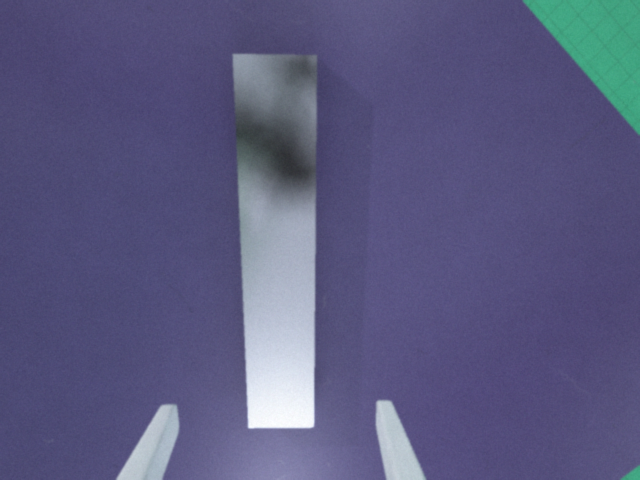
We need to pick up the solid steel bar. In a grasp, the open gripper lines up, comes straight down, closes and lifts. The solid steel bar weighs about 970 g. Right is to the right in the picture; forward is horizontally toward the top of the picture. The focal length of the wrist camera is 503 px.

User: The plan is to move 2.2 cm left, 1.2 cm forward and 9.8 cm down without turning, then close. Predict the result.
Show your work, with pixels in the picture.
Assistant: Open fingertips: (179, 264) and (306, 263)
Their height above the table: 2.0 cm
Way in: clear.
Between the pads: nothing. They close 0.2 cm short of it.
Answer: The fingers miss it, and close on air.
